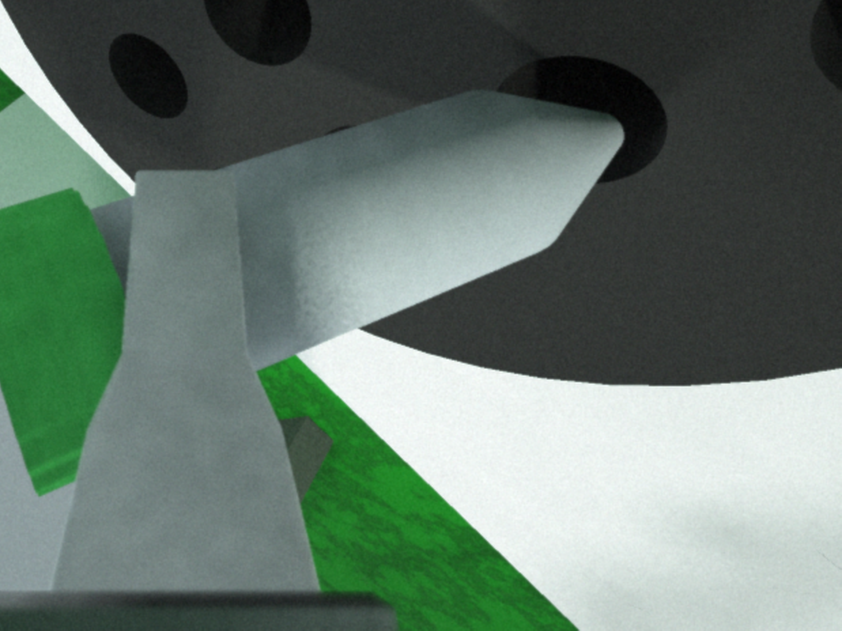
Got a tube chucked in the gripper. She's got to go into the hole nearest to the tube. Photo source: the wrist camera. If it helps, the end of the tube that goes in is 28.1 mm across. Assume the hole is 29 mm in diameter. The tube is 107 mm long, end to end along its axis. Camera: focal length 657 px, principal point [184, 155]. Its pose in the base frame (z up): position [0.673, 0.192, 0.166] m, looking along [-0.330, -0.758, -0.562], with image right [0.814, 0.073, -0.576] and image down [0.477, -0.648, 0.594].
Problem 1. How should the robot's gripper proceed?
Swing the tube's rear end 31° right and 6° to the far side, pivoting on its tip. Move the tube 5.2 mm left and 3.7 mm to the far side. Then slide it straight in.
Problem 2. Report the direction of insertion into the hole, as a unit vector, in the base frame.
[0.00, 0.00, -1.00]
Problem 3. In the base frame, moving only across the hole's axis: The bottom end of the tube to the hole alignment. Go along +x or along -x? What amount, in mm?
4.3 mm -x
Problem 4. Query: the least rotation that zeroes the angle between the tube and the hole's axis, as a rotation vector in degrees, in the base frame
[-1, 31, 0]
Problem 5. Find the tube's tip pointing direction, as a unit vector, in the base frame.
[0.52, 0.02, -0.86]
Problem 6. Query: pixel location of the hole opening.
[572, 123]
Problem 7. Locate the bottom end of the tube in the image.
[604, 132]
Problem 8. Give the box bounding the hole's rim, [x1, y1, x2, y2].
[491, 55, 667, 183]
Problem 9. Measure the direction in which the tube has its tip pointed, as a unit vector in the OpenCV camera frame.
[0.91, -0.27, 0.30]
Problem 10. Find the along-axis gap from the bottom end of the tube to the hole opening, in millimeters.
5.1
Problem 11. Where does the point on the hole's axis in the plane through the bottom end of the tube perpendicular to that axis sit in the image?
[565, 138]
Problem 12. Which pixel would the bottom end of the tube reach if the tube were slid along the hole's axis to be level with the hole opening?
[610, 116]
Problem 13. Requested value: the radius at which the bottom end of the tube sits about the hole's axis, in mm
6.4
